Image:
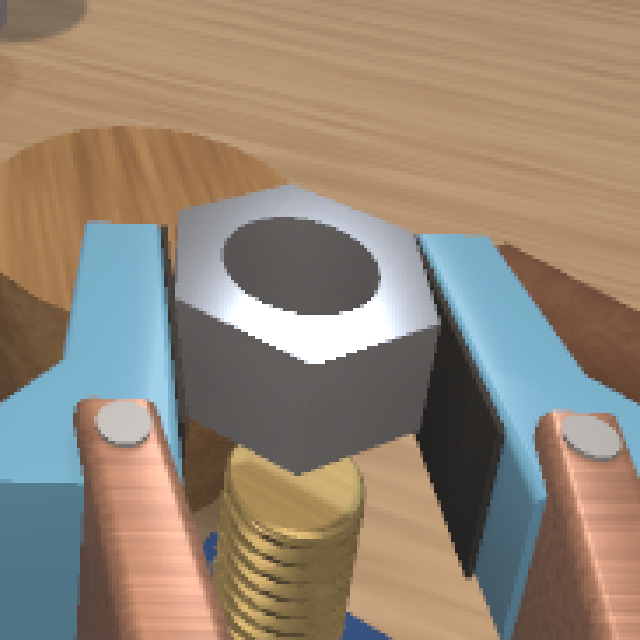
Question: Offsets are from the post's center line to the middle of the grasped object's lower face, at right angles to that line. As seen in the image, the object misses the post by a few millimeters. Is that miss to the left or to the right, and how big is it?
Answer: To the left, 3 mm
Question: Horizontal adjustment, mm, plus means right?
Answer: 3 mm
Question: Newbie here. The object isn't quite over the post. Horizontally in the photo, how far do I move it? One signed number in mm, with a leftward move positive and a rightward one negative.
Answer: -3 mm
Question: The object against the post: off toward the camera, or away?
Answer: away
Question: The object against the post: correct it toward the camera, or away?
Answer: toward the camera
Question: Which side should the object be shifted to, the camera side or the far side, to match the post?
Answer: The camera side, 1 mm.
